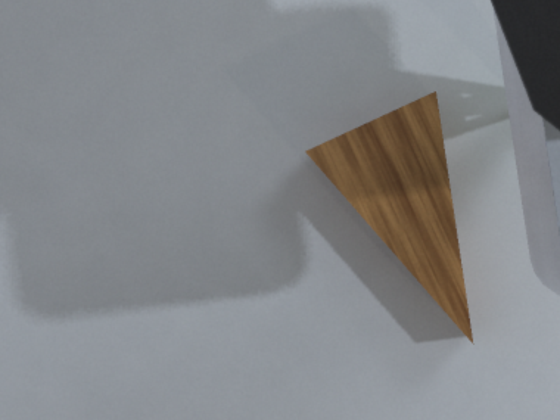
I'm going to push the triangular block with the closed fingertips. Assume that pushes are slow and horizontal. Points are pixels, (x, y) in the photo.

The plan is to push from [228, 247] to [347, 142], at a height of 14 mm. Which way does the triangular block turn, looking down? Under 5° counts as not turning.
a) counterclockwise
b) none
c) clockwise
c
